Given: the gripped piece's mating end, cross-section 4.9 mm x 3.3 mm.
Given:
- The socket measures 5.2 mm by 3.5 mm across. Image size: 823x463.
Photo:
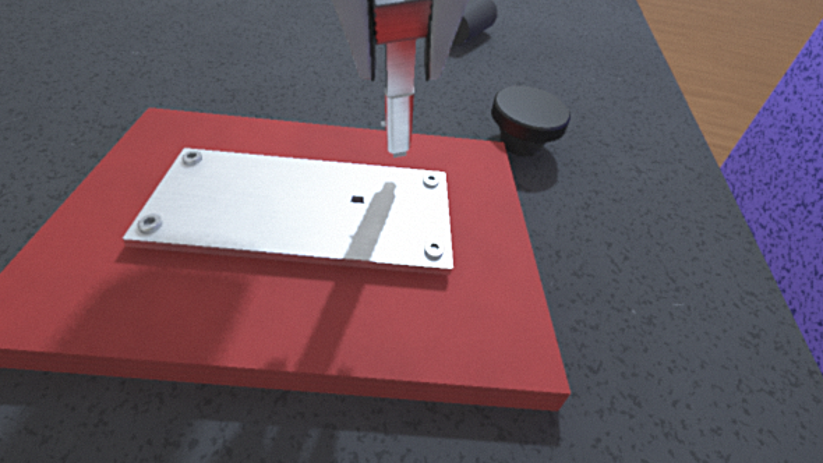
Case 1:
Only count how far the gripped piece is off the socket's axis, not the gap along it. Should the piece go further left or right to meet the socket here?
left

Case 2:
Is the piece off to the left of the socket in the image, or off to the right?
It's off to the right.

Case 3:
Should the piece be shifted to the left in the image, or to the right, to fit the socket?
It should be shifted to the left.

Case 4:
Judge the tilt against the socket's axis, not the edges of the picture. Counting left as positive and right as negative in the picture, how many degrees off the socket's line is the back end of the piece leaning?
4°

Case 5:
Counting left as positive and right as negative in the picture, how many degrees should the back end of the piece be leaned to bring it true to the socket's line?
-4°

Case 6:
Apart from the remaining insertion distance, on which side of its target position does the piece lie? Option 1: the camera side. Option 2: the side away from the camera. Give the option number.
2

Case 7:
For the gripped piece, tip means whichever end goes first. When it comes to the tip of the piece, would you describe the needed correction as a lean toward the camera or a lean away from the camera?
Toward

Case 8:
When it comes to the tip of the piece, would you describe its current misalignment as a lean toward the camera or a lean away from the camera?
Away

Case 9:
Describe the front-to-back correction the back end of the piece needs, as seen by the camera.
Leaning away from the camera
